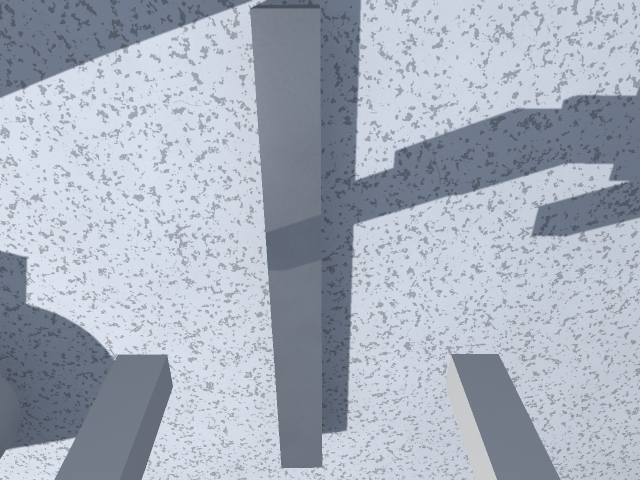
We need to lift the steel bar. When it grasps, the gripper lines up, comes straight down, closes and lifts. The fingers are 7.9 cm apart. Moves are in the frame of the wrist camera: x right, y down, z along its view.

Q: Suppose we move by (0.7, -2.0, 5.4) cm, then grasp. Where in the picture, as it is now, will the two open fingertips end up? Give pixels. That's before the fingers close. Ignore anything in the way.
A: (230, 280) and (428, 281)

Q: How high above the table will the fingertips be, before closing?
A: 0.6 cm

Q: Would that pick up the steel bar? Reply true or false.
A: true

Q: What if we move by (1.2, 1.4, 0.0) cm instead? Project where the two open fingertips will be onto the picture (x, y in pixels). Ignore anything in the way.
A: (212, 413) and (486, 412)

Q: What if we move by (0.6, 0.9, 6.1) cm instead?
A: (231, 350) and (422, 350)
